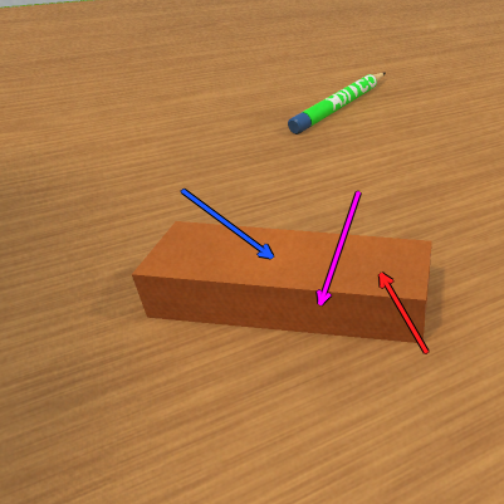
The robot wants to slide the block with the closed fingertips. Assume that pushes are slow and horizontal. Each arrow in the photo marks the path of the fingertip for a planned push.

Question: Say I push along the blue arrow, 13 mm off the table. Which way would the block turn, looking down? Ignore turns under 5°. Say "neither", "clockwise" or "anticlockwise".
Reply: anticlockwise
